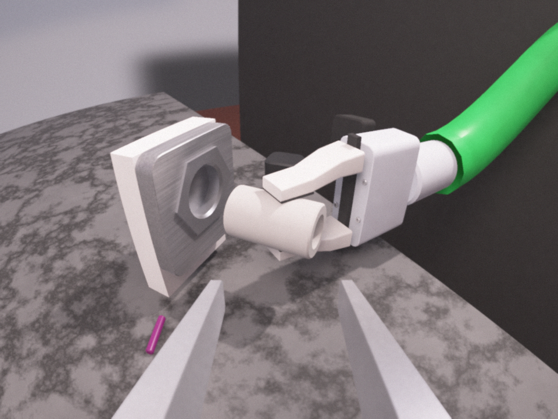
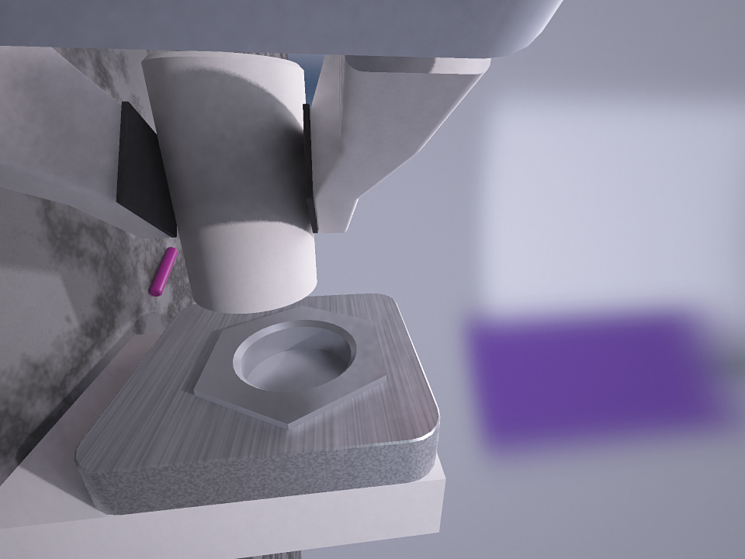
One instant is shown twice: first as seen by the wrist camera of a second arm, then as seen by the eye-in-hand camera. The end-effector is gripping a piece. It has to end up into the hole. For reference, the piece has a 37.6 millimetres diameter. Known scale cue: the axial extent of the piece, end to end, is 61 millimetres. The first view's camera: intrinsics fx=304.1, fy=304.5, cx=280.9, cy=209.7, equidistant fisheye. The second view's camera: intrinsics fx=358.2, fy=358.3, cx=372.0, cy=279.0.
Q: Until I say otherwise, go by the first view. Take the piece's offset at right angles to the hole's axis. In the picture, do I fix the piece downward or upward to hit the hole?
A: Fix it upward in the picture.
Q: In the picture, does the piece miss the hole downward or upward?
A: It misses downward in the picture.
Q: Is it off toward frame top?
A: No
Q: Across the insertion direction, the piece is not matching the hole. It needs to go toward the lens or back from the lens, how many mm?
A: Toward the lens, 6.3 mm.
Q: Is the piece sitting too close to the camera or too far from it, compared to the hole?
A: Too far
